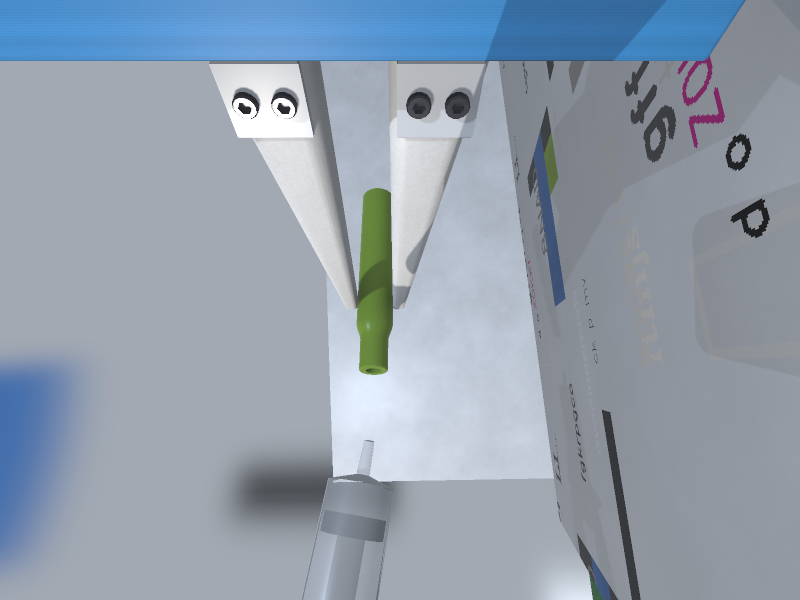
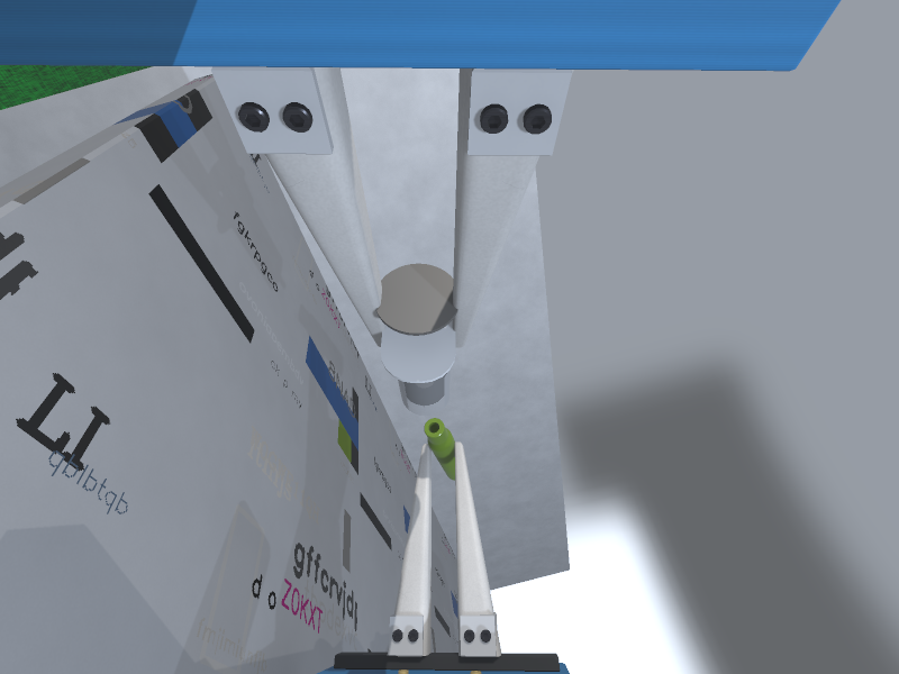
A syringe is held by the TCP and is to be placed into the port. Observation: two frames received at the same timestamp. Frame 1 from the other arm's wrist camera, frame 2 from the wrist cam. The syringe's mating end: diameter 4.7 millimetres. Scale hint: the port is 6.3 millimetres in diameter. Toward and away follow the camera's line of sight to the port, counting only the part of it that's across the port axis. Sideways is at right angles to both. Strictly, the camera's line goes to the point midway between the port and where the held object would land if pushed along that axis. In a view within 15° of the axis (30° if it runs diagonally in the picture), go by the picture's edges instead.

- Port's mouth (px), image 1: (373, 370)
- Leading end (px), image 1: (369, 440)
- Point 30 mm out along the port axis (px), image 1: (371, 451)
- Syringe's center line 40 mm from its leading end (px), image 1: (345, 569)
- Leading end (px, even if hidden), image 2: (426, 404)
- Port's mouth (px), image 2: (433, 427)
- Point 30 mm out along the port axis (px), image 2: (423, 406)
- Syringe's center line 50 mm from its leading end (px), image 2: (422, 358)
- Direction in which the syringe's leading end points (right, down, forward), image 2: [-0.01, 0.51, 0.86]
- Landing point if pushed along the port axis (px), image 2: (435, 422)
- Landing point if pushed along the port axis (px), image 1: (371, 373)

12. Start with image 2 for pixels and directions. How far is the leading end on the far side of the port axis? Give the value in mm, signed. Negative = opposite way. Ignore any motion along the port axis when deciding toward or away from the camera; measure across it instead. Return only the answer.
+2

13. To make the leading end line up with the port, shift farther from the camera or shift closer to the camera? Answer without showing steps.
Closer

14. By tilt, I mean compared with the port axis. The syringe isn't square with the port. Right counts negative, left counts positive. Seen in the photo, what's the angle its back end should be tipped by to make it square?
8°

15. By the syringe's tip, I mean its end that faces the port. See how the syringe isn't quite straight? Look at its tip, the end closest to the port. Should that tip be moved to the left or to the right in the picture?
Right

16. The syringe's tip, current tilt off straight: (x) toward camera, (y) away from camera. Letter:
y
